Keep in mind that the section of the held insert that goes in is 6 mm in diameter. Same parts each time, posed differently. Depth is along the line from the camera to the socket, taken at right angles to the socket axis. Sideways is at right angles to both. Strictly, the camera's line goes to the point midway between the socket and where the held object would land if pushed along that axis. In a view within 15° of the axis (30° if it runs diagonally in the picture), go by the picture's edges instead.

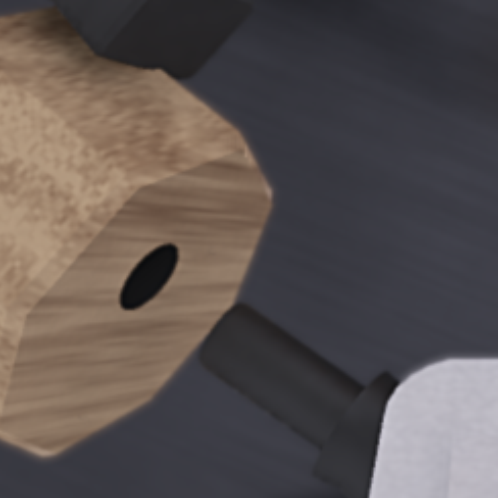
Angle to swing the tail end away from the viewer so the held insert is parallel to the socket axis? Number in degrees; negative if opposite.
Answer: -3.9
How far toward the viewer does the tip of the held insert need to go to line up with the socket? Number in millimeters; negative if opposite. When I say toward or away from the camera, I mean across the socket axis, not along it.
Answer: -0.1

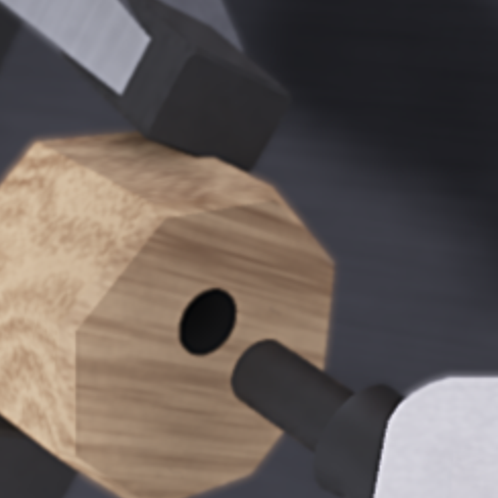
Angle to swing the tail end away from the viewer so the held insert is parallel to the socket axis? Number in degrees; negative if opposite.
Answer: -4.4
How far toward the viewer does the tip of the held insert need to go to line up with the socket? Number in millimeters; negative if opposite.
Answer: -0.1

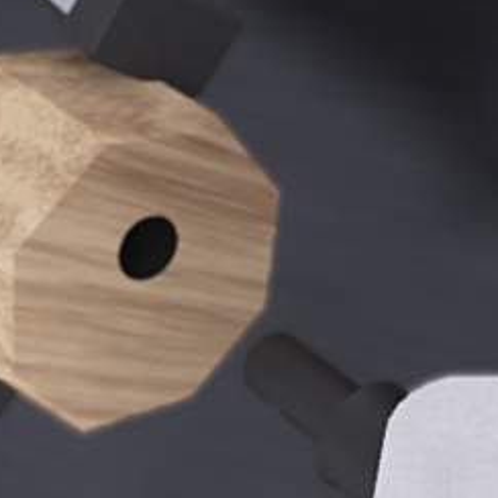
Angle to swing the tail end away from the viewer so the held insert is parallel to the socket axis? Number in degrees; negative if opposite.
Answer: 1.1
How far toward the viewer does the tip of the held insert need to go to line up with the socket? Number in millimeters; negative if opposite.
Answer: 2.9

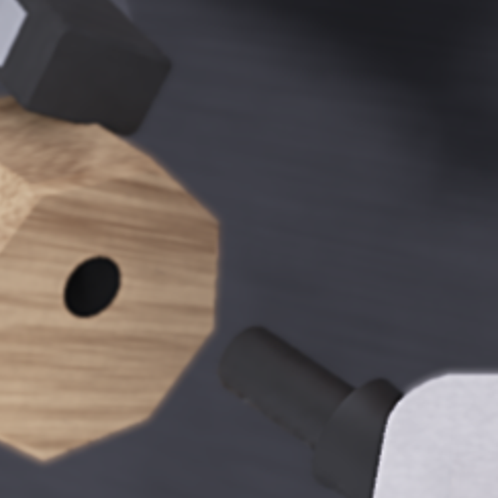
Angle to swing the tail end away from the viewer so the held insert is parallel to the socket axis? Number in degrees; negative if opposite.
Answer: -7.2
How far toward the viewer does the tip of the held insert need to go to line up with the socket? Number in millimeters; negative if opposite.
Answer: -4.3

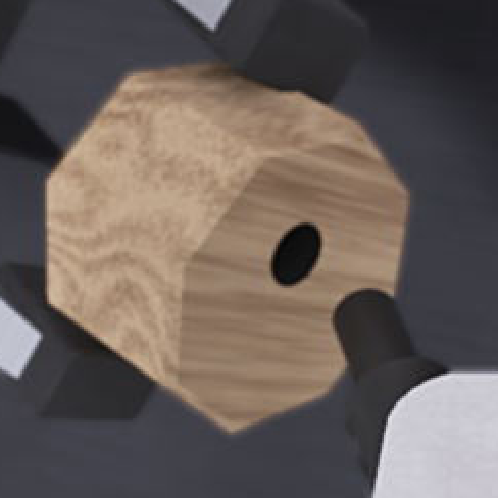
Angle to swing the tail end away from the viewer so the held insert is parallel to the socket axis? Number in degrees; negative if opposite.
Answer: 20.6

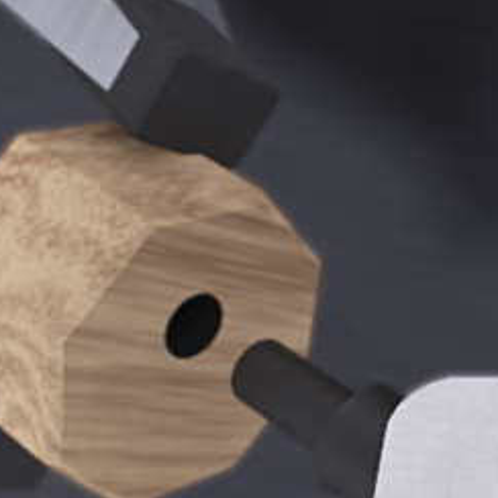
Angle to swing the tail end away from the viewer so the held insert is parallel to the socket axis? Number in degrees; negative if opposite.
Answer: 0.0
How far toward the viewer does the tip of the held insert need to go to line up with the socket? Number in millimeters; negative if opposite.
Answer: 0.0

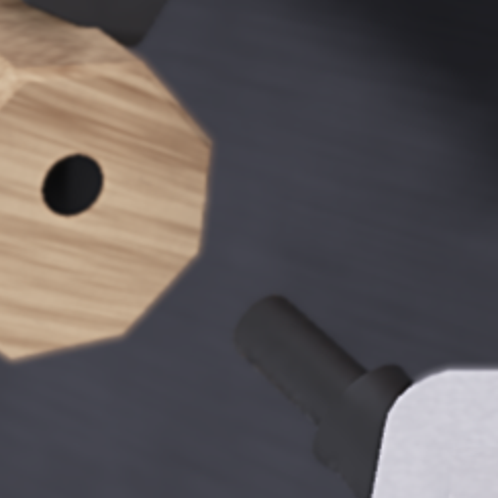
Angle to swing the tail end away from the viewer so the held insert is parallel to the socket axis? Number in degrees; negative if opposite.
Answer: -10.9

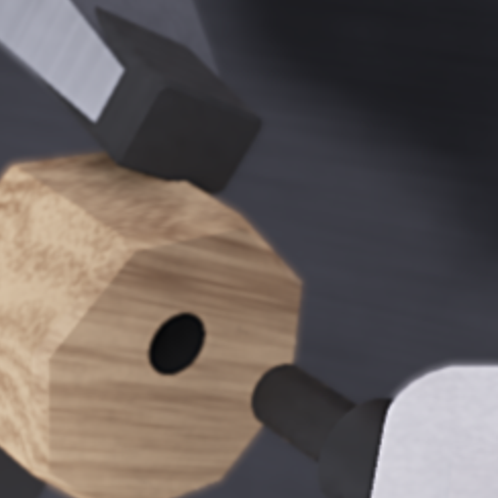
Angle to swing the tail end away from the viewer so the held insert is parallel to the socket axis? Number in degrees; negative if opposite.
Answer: 6.9
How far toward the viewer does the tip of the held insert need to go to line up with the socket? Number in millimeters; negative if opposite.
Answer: 0.9
